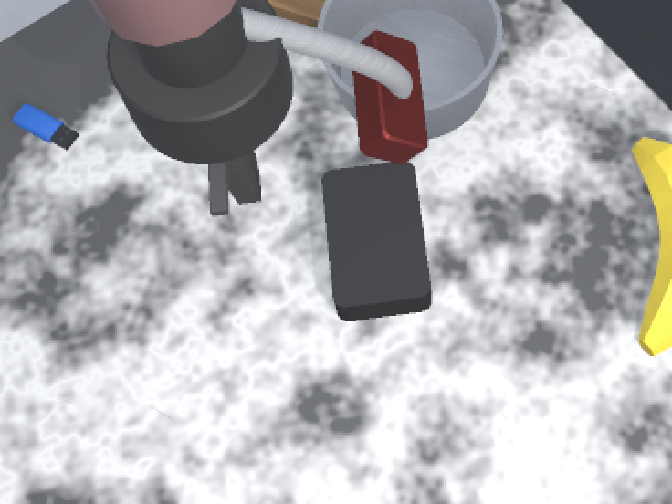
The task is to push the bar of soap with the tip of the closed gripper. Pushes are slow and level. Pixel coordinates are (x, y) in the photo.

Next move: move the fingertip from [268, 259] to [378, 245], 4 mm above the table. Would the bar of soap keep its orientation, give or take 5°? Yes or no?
Yes
